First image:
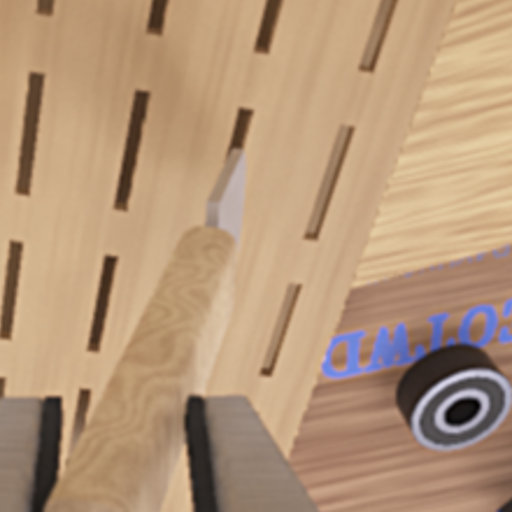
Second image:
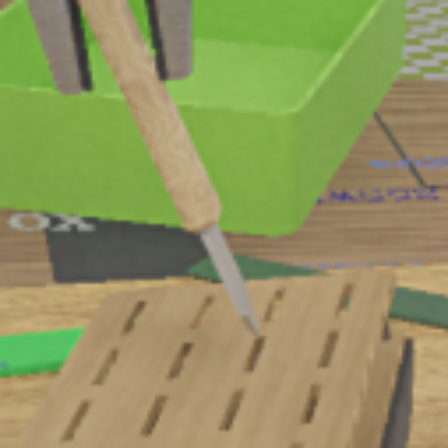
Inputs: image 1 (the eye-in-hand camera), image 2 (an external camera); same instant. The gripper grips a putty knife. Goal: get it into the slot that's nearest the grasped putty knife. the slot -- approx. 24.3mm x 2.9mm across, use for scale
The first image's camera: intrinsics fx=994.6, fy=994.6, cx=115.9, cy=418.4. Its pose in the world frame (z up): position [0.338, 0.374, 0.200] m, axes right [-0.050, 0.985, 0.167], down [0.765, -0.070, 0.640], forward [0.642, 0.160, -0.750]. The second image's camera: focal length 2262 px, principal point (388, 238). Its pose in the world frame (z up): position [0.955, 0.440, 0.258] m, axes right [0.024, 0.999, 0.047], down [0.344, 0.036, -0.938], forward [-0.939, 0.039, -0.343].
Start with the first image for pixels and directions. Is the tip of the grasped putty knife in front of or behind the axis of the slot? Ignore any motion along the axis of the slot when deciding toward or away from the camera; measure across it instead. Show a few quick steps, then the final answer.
The first image: tip at (241, 194), slot at (230, 169)
The second image: tip at (255, 328), slot at (254, 354)
Let g be the gap along the axis, d the offset away from the first image's camera, and s the offset to the right in the first image
s ≈ 1.0 mm
In the first image it looks 4.8 mm out along the axis: 0.43 g + 0.9 d - 0.01 s = 4.8
In the second image it looks 6.5 mm out along the axis: 0.93 g - 0.36 d + 0.08 s = 6.5
Solving: g = 7.6 mm, d = 1.7 mm
Final answer: behind
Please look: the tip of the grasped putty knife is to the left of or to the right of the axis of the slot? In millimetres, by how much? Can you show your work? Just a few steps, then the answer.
Tip at (241, 194), slot at (230, 169)
Gap along the axis ≈ 7.5 mm
Pushed straight in, it lands at (237, 176)
Its miss has a component of 5.3 px to the right
Scale that way ≈ 5.29 px/mm
Offset = 5.3 / 5.29 = 1.0 mm
Final answer: right, 1.0 mm
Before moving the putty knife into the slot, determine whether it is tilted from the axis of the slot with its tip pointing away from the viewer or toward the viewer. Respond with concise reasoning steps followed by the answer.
Tip at (241, 194)
50 mm back along its center line: (183, 329)
If it were straight, that would be at (274, 347)
The difference has a component of 29.9 px toward the viewer
At about 5.59 px/mm, that's 29.9 / 5.59 = 5.3 mm
Its back end leans asin(5.3 / 50) = 6° that way, so its tip points away from the viewer
Final answer: away
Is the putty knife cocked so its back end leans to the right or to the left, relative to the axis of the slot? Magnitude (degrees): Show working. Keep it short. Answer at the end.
Tip at (241, 194)
50 mm back along its center line: (183, 329)
If it were straight, that would be at (274, 347)
The difference has a component of 84.4 px to the left
At about 6.84 px/mm, that's 84.4 / 6.84 = 12.3 mm
Its back end leans asin(12.3 / 50) = 14° that way, so its tip points to the right
Final answer: left, 14 deg
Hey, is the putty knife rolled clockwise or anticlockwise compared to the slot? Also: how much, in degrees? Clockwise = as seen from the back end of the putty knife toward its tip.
anticlockwise, 10 deg
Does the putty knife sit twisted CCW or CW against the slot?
It sits twisted 10° CCW.
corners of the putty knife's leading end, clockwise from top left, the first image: (240, 166), (246, 166), (242, 221), (236, 220)
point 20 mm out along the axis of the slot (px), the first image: (240, 218)
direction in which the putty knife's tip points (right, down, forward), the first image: [0.27, -0.57, 0.77]
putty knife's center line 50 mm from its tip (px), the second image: (174, 154)
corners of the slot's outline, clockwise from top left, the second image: (255, 337), (266, 336), (252, 372), (241, 373)
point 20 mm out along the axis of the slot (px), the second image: (242, 282)
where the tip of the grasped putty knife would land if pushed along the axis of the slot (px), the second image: (259, 355)
